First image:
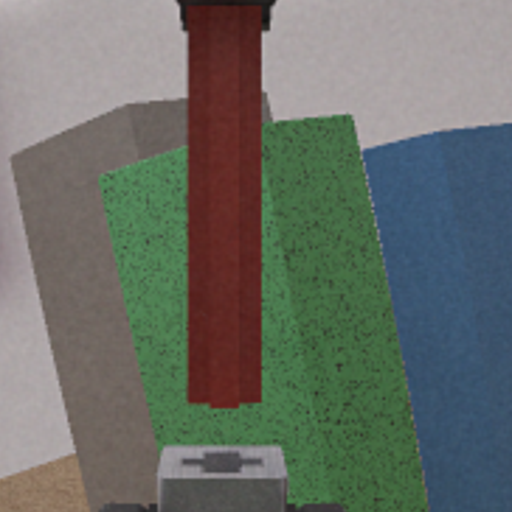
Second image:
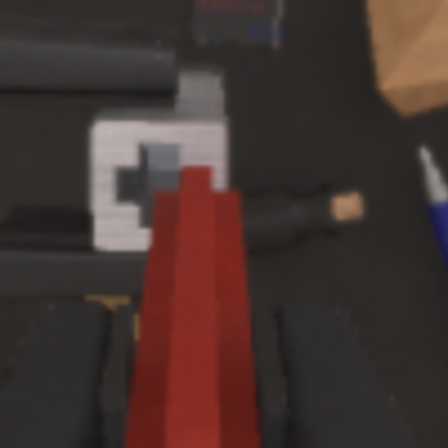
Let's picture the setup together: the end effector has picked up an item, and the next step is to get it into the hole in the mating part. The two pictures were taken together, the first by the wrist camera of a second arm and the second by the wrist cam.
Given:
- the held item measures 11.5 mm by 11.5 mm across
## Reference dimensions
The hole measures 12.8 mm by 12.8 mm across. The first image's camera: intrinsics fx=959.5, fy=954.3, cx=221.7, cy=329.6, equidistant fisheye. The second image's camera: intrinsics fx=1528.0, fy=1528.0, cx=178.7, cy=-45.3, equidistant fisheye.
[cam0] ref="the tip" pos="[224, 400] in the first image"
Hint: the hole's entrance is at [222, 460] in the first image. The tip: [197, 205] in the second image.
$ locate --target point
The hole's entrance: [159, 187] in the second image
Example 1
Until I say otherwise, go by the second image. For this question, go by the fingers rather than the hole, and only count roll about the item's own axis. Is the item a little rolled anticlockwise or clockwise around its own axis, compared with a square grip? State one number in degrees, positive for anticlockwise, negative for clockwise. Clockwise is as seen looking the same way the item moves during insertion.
0
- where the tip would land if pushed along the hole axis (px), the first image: [224, 452]
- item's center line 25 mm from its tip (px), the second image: [196, 259]
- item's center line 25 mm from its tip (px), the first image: [224, 243]
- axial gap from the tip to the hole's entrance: 8.5 mm
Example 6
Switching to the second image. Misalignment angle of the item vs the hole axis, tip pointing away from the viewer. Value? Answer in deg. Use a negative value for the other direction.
0
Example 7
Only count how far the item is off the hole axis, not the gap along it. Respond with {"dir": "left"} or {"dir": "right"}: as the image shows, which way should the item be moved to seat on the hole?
{"dir": "left"}
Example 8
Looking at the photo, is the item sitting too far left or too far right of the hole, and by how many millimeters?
Too far right, 5.5 mm
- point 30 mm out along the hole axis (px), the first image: [222, 267]
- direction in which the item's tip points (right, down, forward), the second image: [0.02, -0.11, 0.99]
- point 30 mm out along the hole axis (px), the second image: [153, 248]
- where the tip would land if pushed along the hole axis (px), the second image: [197, 189]
